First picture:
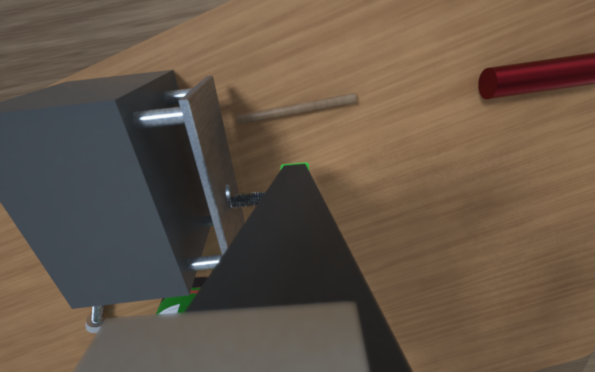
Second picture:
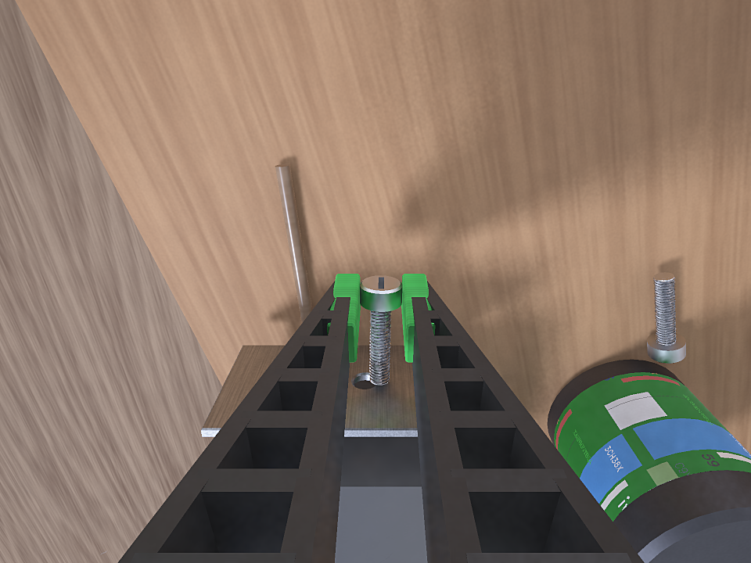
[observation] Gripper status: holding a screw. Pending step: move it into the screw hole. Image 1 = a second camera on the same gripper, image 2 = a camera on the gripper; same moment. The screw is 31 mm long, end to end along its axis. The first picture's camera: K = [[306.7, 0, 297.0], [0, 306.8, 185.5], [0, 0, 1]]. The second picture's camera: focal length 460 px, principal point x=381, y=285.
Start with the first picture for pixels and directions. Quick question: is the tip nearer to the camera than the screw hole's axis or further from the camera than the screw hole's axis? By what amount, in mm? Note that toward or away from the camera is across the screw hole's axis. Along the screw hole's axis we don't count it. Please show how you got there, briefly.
The first picture: tip at x=231, y=201, screw hole at x=228, y=192
The second picture: tip at x=379, y=379, screw hole at x=364, y=380
Let g be the gap along the axis, d the offset away from the first picture's camera, and s the offset downward in the first picture
s ≈ 3.7 mm
In the first picture it looks 0.7 mm out along the axis: 0.98 g + 0.21 d = 0.7
In the second picture it looks 4.3 mm across the axis (right is positive): 0.53 d + 0.85 s = 4.3
Solving: g = 0.2 mm, d = 2.2 mm
Answer: Further, 2.2 mm
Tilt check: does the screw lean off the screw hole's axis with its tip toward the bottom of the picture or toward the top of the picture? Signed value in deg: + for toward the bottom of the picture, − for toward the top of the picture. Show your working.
Tip at x=231, y=201
10 mm back along its center line: x=256, y=198
If it were straight, that would be at x=256, y=198
The difference has a component of 0.0 px toward the top of the picture
At about 2.5 px/mm, that's 0.0 / 2.5 = 0.0 mm
Its back end leans asin(0.0 / 10) = 0° that way
Answer: 0
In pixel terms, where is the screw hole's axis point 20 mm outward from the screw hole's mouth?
x=278, y=186
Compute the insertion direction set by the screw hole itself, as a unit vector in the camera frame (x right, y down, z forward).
[-0.99, 0.11, -0.01]
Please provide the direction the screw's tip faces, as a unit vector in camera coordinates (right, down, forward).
[-0.99, 0.11, -0.04]
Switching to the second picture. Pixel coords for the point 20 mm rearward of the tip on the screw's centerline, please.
x=380, y=319
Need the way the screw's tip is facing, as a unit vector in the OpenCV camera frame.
[-0.02, 0.91, 0.40]
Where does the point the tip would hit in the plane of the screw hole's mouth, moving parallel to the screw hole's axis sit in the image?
x=379, y=380
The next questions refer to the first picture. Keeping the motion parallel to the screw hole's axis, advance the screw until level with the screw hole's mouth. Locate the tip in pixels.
x=230, y=201
